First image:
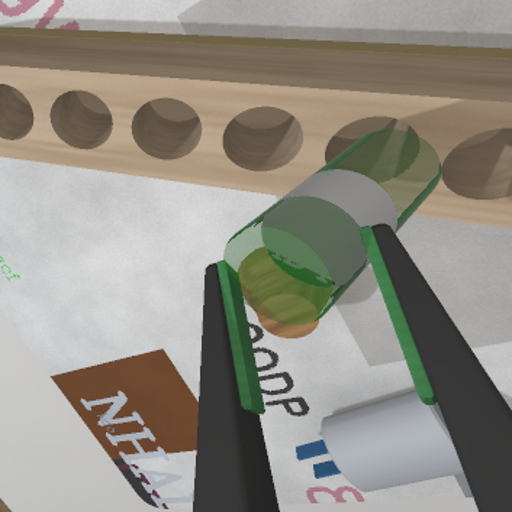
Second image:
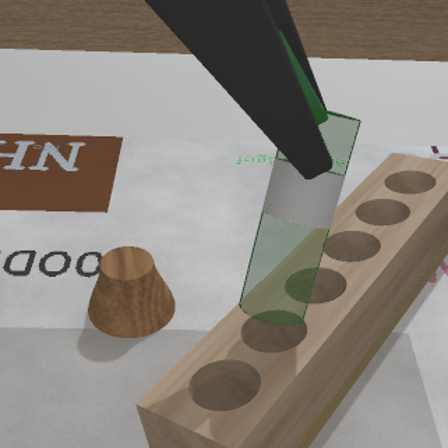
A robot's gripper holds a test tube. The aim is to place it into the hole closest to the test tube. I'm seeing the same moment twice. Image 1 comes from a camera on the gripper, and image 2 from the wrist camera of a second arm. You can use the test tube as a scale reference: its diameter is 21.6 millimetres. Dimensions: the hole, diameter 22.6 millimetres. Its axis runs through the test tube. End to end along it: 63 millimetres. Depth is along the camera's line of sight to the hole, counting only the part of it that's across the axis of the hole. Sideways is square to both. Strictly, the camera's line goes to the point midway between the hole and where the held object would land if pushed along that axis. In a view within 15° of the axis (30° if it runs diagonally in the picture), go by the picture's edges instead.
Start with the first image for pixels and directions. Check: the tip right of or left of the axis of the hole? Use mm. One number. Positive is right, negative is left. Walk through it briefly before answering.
Tip at (391, 167), hole at (370, 152)
Gap along the axis ≈ 9.6 mm
Pushed straight in, it lands at (385, 148)
Its miss has a component of 15.0 px right
Scale that way ≈ 4.31 px/mm
Offset = 15.0 / 4.31 = 3.5 mm
Final answer: 3.5

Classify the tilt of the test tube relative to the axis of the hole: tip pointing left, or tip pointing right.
Right

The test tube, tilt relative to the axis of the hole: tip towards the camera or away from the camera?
Away
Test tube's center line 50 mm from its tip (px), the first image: (304, 247)
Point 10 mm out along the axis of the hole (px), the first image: (376, 170)
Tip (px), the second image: (270, 314)
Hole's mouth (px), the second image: (273, 330)
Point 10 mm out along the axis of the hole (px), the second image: (271, 307)
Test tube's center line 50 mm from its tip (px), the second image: (312, 158)
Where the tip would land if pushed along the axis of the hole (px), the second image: (272, 337)

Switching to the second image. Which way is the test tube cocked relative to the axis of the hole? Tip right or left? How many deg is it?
Left, 20°

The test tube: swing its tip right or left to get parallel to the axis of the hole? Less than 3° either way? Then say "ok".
Right
